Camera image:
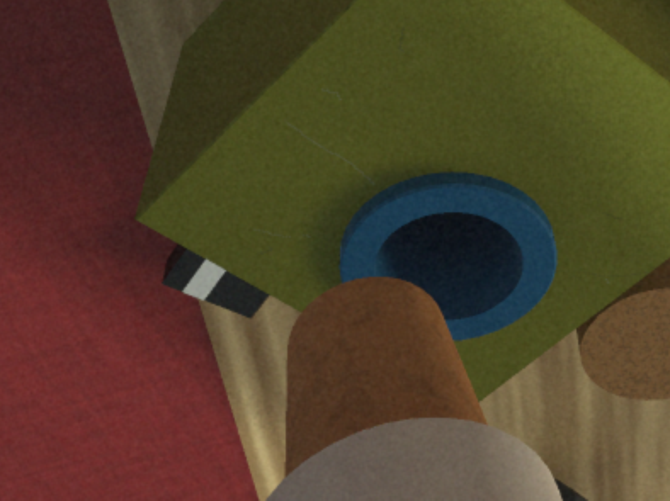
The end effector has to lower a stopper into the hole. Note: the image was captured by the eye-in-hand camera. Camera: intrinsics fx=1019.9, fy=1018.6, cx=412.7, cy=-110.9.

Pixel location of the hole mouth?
(448, 268)
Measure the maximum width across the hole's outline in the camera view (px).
149
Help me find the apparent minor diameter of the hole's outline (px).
107
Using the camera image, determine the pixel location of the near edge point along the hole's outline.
(447, 212)
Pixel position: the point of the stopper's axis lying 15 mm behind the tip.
(386, 441)
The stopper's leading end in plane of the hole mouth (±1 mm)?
No
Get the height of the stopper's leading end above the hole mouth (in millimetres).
26
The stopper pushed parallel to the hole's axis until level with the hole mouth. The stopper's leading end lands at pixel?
(367, 190)
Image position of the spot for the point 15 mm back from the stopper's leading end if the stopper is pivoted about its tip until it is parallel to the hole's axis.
(367, 457)
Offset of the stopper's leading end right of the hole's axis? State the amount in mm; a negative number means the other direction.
-12
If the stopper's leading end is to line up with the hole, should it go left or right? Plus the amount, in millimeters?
12 mm right
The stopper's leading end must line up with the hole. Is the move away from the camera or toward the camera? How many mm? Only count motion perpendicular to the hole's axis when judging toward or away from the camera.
17 mm away
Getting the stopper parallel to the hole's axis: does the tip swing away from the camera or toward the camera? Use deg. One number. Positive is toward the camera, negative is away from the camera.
8
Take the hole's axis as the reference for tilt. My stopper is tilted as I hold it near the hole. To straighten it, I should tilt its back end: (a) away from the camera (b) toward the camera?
a
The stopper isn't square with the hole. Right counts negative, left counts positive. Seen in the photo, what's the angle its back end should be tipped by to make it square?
9°
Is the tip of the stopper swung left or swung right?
It's swung left.
